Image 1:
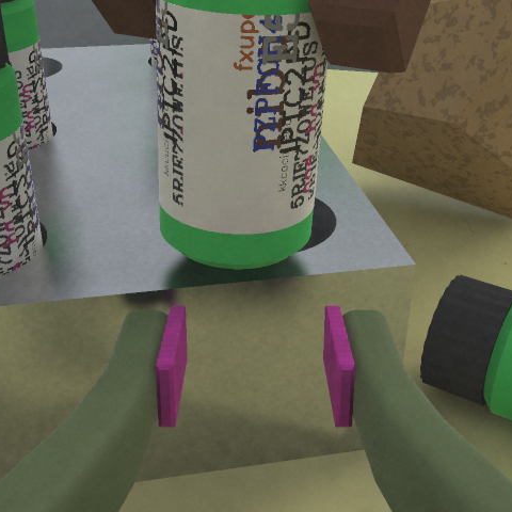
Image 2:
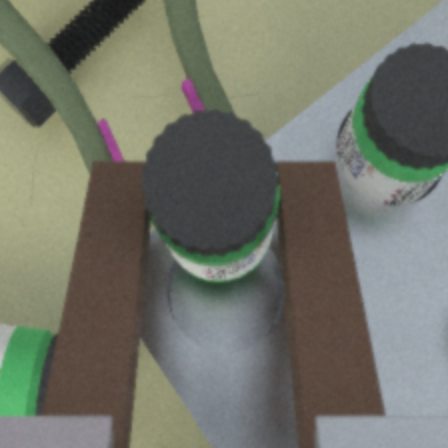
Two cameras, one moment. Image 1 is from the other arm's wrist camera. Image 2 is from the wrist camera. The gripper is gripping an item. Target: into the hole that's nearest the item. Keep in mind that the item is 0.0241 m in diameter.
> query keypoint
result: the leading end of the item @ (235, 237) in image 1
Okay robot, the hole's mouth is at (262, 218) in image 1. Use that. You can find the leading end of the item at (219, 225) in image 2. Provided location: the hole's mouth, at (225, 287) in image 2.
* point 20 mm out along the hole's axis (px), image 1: (263, 110)
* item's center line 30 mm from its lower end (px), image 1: (242, 50)
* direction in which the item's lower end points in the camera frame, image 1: [-0.05, 0.87, 0.49]
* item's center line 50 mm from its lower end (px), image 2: (211, 186)
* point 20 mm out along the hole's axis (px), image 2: (226, 277)
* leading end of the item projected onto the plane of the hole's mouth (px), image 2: (219, 227)
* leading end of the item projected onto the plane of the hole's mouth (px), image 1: (235, 253)
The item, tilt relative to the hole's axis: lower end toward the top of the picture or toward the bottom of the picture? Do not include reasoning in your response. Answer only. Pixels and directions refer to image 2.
up
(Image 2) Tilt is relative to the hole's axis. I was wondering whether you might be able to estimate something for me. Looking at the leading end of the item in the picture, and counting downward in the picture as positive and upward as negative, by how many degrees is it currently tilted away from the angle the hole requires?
-2°
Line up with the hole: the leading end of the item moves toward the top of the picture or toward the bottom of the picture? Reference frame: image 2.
down
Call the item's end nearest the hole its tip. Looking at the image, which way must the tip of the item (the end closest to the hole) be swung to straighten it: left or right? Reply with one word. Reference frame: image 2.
left
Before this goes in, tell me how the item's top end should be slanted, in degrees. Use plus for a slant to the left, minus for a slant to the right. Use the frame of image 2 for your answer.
-2°
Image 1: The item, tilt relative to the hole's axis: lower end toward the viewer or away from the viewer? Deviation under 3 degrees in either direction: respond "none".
none
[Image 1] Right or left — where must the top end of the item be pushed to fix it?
It must be pushed to the left.
